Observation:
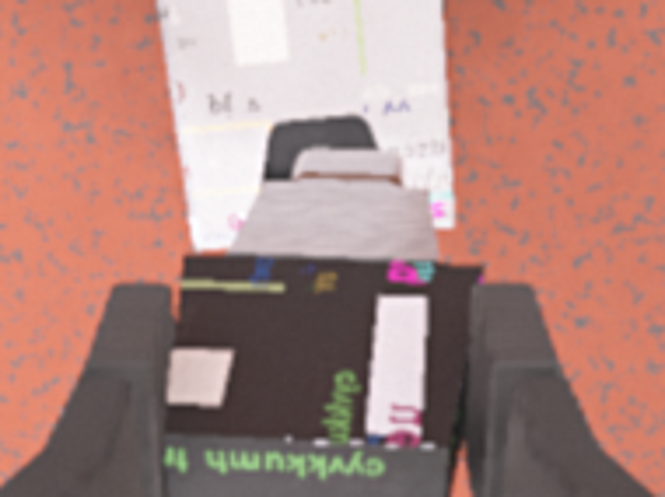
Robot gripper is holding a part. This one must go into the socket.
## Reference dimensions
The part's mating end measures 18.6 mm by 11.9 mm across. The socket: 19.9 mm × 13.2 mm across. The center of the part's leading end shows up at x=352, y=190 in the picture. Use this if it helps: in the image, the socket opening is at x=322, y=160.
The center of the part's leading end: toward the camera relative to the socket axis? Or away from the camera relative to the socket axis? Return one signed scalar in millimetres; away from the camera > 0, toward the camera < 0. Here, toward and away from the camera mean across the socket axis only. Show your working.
Tip at x=352, y=190, socket at x=322, y=160
Gap along the axis ≈ 25.2 mm
Pushed straight in, it lands at x=350, y=134
Its miss has a component of 26.6 px toward the camera
Scale that way ≈ 6.65 px/mm
Offset = 26.6 / 6.65 = 4.0 mm
Answer: -4.0
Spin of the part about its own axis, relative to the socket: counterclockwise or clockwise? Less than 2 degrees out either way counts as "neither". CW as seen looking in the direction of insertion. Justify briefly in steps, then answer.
Across its tip, its midline runs from x=284, y=188 to x=419, y=193
Matched to the socket, that would run from x=285, y=194 to x=419, y=187
So it's rolled about 6° clockwise
Answer: Clockwise
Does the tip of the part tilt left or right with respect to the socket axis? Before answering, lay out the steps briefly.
Tip at x=352, y=190
50 mm back along its center line: x=316, y=419
If it were straight, that would be at x=357, y=362
The difference has a component of 40.4 px left
At about 10.39 px/mm, that's 40.4 / 10.39 = 3.9 mm
Its back end leans asin(3.9 / 50) = 4° that way, so its tip points right
Answer: Right
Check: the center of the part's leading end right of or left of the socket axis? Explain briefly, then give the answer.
Tip at x=352, y=190, socket at x=322, y=160
Gap along the axis ≈ 25.2 mm
Pushed straight in, it lands at x=350, y=134
Its miss has a component of 28.4 px right
Scale that way ≈ 6.85 px/mm
Offset = 28.4 / 6.85 = 4.1 mm
Answer: Right
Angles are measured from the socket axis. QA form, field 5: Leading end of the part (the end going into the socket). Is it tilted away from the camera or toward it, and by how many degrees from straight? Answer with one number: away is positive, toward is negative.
-8°
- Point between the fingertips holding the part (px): x=322, y=372
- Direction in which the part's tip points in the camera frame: [0.09, -0.56, 0.83]
